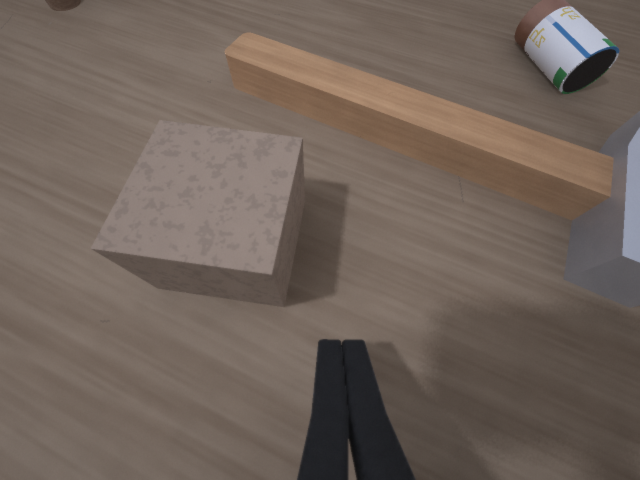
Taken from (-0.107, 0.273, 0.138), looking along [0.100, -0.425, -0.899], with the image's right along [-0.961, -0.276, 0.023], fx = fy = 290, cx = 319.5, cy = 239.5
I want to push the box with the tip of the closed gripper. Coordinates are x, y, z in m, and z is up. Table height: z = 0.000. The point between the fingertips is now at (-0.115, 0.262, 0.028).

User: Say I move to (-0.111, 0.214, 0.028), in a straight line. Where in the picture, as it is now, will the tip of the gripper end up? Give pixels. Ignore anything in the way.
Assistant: (360, 235)

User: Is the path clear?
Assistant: Yes.
